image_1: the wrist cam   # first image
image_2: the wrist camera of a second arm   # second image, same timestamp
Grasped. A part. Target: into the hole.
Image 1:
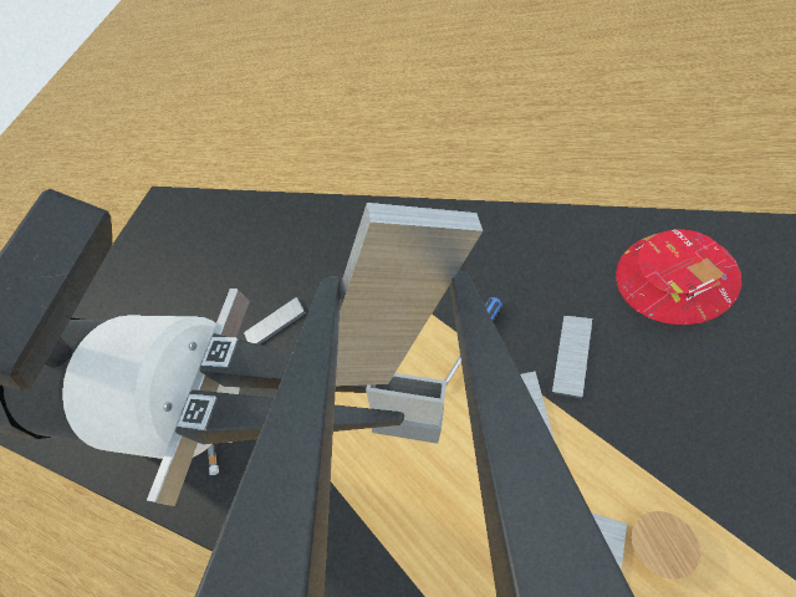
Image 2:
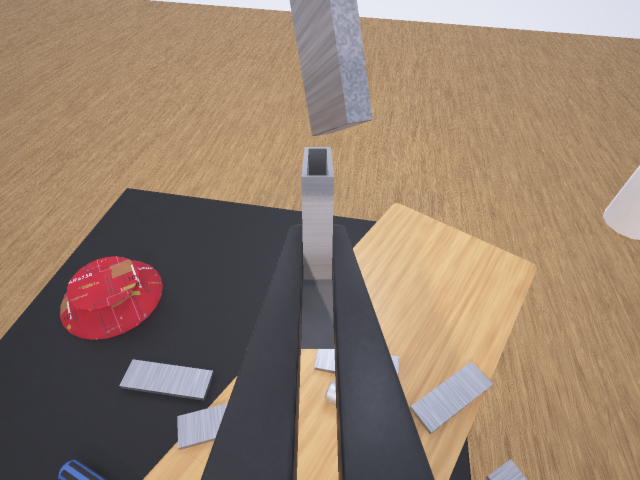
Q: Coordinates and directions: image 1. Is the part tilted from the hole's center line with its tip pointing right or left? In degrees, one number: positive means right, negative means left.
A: -18
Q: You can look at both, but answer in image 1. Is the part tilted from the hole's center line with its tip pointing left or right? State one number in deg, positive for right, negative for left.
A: -18
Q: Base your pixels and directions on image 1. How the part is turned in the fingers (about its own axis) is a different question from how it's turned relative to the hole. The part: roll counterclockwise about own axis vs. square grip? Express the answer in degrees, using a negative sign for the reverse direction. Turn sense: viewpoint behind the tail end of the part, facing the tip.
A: 8
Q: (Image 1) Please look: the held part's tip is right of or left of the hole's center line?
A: Left
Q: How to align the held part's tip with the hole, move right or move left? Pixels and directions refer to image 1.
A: Right
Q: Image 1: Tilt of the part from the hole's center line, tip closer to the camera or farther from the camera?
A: Closer
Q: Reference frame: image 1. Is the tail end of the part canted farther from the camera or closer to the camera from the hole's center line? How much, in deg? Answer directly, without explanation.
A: 4° farther
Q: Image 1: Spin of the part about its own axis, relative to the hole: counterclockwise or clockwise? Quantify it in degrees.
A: 19° counterclockwise
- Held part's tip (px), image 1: (351, 378)
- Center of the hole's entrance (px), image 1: (406, 385)
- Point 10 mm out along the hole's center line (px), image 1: (406, 377)
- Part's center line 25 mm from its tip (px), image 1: (365, 347)
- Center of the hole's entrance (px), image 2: (317, 160)
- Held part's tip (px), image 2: (338, 129)
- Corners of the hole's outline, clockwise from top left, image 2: (308, 148), (326, 148), (328, 175), (306, 175)
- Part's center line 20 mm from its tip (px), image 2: (326, 50)
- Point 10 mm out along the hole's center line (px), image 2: (317, 130)
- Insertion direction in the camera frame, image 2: [0.00, 0.87, 0.49]
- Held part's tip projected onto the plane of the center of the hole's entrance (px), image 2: (337, 182)
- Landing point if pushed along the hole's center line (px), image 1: (354, 390)
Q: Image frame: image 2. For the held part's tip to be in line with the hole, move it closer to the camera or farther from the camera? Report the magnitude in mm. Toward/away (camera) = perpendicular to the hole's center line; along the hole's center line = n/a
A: 21.1 mm farther
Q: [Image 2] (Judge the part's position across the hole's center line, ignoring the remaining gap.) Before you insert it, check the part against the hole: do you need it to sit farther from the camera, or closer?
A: Farther
